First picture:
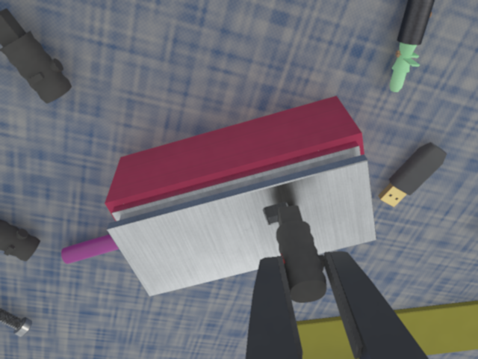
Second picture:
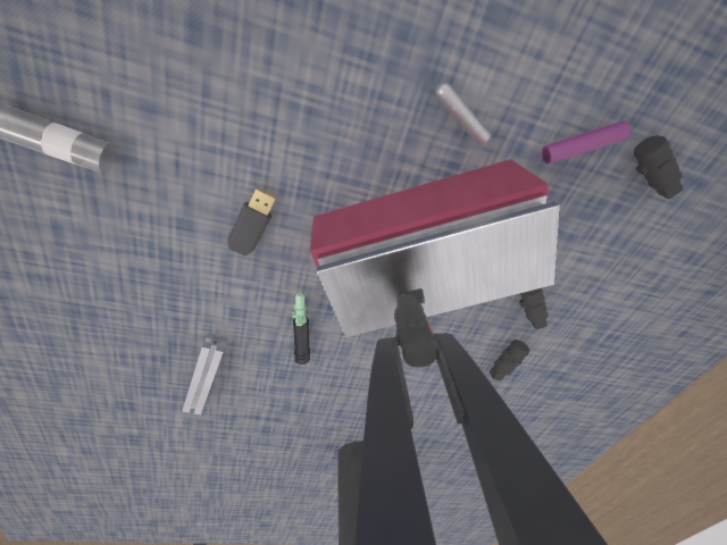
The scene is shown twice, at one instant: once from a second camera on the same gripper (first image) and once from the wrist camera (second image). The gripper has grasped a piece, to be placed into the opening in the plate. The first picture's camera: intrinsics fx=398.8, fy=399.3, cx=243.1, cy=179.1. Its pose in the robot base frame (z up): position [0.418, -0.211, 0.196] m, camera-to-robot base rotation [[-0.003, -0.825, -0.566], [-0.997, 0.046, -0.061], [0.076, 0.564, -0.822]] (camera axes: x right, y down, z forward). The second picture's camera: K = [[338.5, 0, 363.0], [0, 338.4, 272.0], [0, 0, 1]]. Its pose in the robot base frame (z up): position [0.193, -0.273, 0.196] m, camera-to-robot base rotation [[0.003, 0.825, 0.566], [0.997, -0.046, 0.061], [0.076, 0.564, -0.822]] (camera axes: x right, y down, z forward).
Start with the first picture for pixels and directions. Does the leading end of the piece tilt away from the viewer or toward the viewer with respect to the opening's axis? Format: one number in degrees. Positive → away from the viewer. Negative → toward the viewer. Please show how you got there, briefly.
If it were straight, the piece would be seen about 41° from end-on
It's seen about 47° from end-on
Its rear end leans 47 - 41 = 6° away from the viewer, so its leading end points toward the viewer
Answer: -6

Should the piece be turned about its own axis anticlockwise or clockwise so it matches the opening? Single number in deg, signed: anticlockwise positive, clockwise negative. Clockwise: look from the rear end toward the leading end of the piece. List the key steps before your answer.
Across its leading end, its midline runs from (278, 213) to (297, 212)
Matched to the opening, that would run from (278, 215) to (297, 210)
So it's rolled about 13° clockwise
Answer: +13

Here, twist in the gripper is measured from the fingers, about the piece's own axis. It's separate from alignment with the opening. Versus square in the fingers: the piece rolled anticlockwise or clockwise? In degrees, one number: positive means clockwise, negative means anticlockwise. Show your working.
Across its leading end, its midline runs from (278, 213) to (297, 212)
Square in the fingers, that would run from (278, 213) to (297, 212)
So it's rolled about 0°
Answer: 0

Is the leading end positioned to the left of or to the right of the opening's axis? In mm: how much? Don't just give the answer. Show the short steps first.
Leading end at (287, 213), opening at (276, 213)
Gap along the axis ≈ 1.0 mm
Pushed straight in, it lands at (287, 211)
Its miss has a component of 10.9 px to the right
Scale that way ≈ 2.25 px/mm
Offset = 10.9 / 2.25 = 4.8 mm
Answer: 4.8 mm right
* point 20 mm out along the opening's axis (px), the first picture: (284, 245)
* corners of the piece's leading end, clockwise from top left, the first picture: (278, 207), (298, 205), (297, 218), (278, 220)
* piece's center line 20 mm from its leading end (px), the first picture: (297, 248)
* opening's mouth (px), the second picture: (413, 298)
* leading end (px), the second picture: (405, 301)
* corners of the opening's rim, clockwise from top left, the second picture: (402, 293), (421, 288), (425, 303), (406, 308)
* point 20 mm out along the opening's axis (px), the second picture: (422, 324)
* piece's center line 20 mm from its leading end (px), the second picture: (412, 324)
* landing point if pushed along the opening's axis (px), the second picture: (404, 300)

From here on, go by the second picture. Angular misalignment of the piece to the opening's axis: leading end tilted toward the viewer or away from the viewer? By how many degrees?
6° away

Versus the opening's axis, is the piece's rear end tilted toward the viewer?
yes
